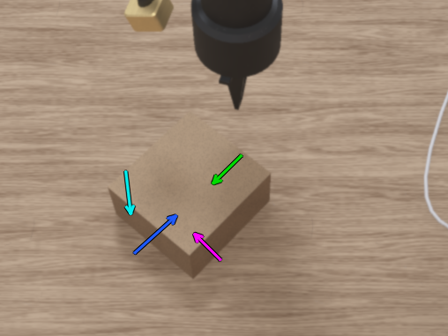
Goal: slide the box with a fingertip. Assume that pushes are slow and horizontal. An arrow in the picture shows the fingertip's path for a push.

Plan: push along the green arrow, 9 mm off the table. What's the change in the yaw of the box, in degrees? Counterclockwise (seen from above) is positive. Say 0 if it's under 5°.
0
